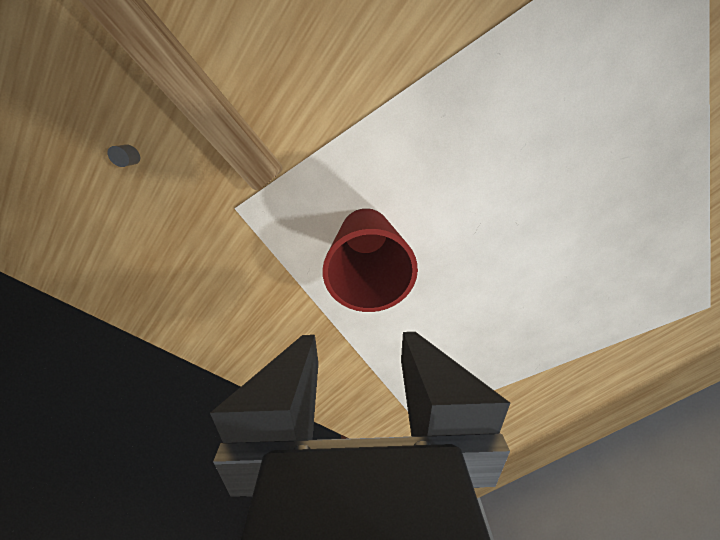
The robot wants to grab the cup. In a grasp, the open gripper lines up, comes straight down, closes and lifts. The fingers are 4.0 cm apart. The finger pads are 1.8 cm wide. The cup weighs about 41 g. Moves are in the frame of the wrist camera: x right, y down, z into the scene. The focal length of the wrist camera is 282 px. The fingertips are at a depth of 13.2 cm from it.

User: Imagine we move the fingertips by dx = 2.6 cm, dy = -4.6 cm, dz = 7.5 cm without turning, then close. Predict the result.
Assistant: It's held firmly, and lifts cleanly.

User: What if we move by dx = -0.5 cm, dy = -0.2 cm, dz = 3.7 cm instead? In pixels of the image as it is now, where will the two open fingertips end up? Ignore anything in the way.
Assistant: (317, 329) and (383, 327)

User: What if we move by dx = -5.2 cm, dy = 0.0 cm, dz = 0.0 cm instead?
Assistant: (207, 349) and (292, 346)

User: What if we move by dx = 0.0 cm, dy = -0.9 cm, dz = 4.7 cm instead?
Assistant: (328, 314) and (390, 312)

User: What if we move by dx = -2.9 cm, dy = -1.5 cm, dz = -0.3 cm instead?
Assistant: (252, 319) and (339, 316)

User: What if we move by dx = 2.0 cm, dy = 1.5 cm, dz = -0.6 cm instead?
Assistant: (359, 385) and (448, 383)

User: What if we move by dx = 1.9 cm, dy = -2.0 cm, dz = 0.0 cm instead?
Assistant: (356, 305) and (441, 303)

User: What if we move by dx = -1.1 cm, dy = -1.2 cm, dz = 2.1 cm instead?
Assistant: (302, 316) and (376, 314)

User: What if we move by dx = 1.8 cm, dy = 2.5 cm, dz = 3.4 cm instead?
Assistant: (355, 375) and (423, 373)
